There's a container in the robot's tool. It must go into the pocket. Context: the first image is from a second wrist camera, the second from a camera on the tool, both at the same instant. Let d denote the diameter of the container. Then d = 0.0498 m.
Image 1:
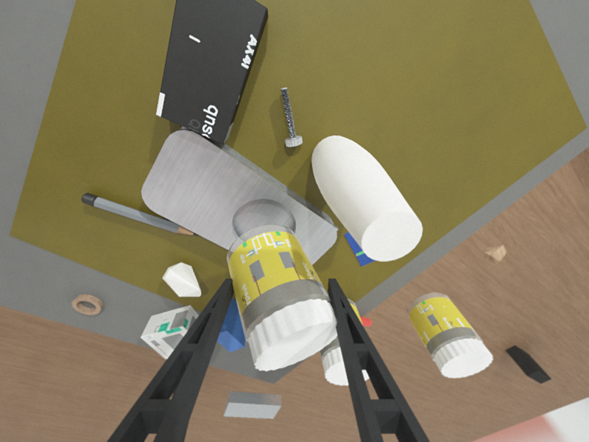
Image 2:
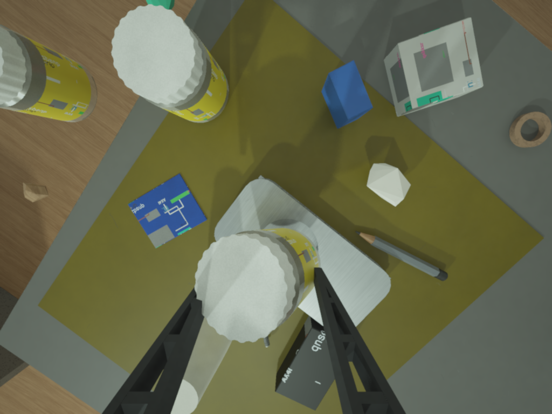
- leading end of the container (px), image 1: (262, 249)
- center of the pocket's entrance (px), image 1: (264, 227)
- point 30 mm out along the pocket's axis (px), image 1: (262, 251)
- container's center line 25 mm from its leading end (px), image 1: (273, 278)
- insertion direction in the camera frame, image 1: [-0.07, -0.52, 0.85]
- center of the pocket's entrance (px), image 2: (286, 249)
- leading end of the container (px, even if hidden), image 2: (286, 263)
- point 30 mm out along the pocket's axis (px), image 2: (286, 263)
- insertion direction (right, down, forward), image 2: [0.07, -0.16, 0.98]
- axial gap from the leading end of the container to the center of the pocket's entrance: 28 mm
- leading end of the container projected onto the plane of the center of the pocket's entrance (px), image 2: (287, 249)
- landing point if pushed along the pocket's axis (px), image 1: (264, 227)
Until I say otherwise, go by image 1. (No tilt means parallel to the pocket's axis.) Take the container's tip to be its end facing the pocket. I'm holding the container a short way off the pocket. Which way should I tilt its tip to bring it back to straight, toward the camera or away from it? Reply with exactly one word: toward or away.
away
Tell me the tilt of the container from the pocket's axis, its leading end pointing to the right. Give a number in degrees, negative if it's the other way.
-18.9
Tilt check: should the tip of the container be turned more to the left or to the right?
right
